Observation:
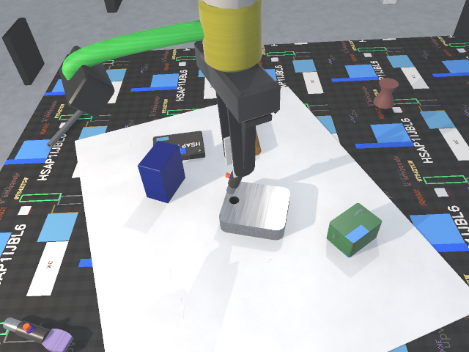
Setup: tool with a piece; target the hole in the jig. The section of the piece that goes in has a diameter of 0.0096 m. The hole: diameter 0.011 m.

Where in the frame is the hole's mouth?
(234,200)

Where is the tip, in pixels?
(230,190)

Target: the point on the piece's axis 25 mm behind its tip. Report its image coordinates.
(235,178)

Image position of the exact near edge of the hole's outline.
(234,204)

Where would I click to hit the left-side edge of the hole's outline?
(229,200)

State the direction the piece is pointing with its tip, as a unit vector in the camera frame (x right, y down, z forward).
[-0.22, 0.54, 0.81]

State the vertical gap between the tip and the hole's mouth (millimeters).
6 mm

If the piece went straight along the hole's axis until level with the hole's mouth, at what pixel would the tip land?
(230,194)

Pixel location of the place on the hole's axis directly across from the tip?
(233,196)

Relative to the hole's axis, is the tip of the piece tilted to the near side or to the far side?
far side

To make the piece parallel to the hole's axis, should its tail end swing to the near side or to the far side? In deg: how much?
far side, 12°

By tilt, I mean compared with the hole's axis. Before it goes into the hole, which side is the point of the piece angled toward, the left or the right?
It's angled toward the left.

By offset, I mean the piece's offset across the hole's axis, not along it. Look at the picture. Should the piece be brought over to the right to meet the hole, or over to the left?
right

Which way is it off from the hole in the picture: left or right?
Left

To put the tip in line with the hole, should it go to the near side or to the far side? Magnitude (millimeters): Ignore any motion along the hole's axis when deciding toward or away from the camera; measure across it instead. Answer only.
near side, 9 mm

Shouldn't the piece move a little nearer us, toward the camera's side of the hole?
Yes
